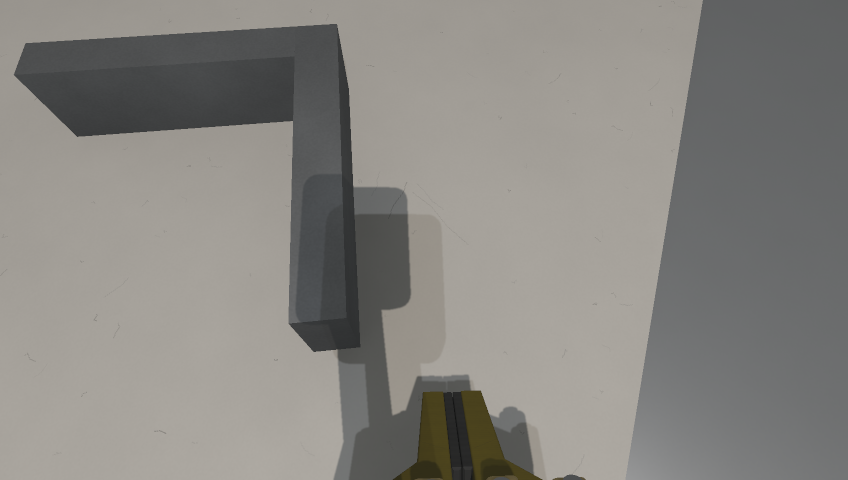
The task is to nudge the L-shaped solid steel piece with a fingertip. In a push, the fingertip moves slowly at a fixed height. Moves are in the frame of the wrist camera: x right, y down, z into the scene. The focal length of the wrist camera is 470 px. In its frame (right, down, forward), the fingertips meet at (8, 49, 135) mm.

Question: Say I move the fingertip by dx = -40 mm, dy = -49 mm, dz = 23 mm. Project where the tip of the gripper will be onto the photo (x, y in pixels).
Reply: (330, 239)

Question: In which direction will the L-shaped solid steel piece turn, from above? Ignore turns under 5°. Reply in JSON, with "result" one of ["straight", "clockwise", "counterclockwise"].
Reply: {"result": "clockwise"}
